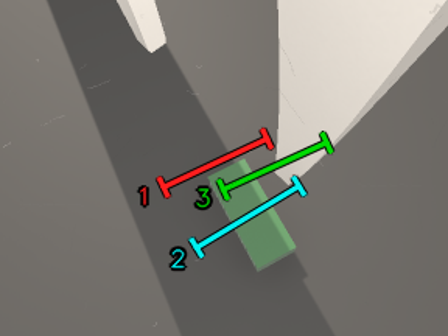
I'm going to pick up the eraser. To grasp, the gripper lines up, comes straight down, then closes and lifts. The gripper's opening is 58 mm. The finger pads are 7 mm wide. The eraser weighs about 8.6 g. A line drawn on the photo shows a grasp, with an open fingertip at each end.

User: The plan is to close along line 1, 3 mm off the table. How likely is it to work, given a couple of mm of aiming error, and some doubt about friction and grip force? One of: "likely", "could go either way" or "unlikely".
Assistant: unlikely
